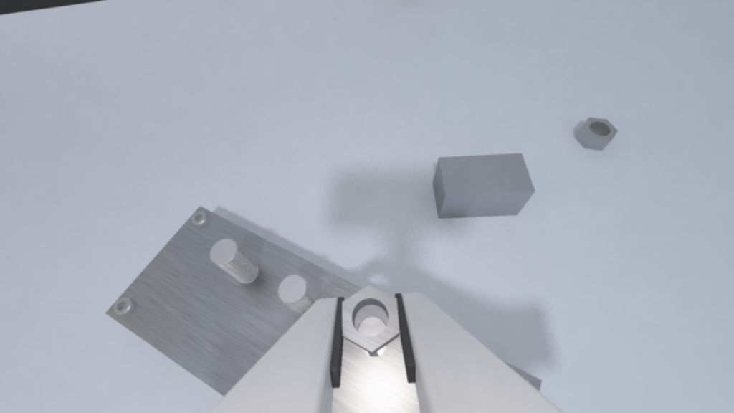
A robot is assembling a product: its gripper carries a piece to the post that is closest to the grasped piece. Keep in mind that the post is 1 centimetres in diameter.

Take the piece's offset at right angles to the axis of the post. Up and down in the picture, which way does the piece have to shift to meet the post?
Down
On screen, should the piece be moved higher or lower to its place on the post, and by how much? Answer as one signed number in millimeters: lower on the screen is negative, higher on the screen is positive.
-2.9 mm
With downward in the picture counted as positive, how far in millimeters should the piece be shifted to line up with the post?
+2.9 mm
